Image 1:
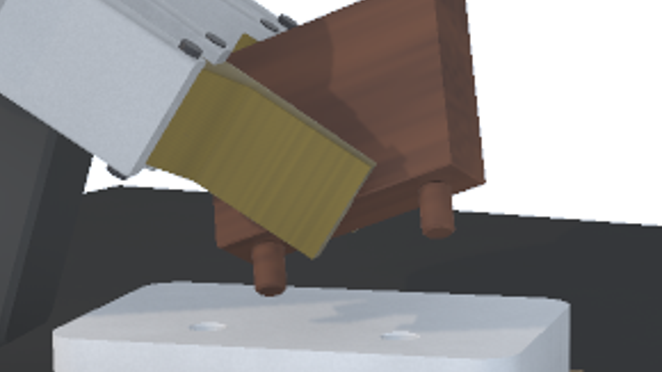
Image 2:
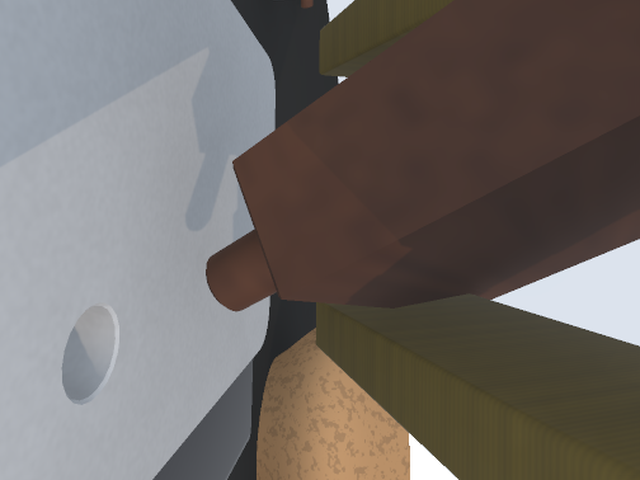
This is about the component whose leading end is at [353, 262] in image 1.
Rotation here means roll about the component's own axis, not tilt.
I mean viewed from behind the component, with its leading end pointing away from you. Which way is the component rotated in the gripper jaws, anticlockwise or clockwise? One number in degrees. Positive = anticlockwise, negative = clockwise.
-15.4

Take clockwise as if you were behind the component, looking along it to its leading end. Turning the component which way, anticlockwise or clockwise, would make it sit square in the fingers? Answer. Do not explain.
Anticlockwise

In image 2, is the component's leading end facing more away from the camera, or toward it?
Away

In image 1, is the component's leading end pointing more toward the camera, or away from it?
Toward
